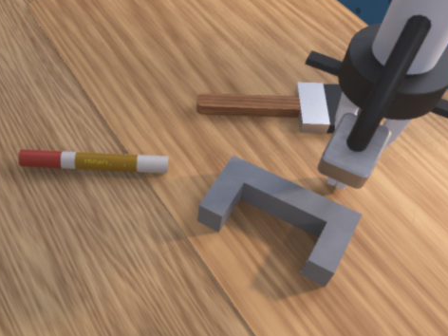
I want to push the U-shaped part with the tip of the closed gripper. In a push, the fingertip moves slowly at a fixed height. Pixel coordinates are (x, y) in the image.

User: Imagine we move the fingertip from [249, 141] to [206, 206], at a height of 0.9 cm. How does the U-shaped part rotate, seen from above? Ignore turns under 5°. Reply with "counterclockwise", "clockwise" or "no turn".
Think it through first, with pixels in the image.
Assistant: In the image, it goes mostly down.
The center of mass is at [280, 211].
The push's line passes left of the center of mass.
Pushing down, left of the center of mass, turns it counterclockwise.
Answer: counterclockwise
